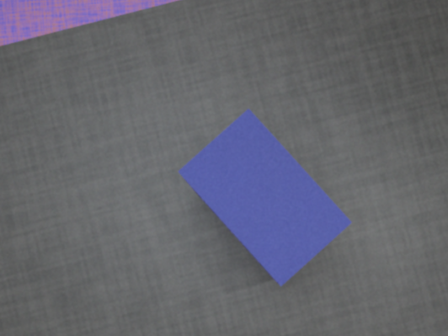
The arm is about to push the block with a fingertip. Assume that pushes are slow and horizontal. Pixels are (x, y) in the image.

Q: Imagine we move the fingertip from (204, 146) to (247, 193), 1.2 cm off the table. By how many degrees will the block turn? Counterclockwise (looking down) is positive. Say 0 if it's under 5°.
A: 0
